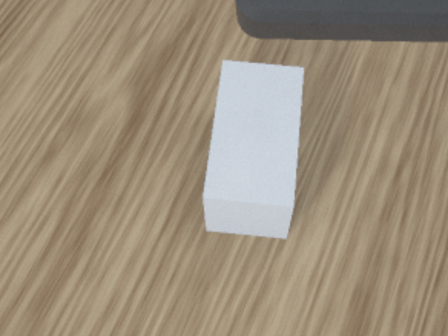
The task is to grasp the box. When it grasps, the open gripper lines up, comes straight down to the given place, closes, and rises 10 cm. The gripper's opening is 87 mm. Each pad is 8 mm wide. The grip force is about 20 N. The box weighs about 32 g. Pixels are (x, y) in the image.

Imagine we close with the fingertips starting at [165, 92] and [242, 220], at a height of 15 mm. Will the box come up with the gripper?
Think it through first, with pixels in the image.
Way in: a finger hits the box at [252, 200].
Answer: No.
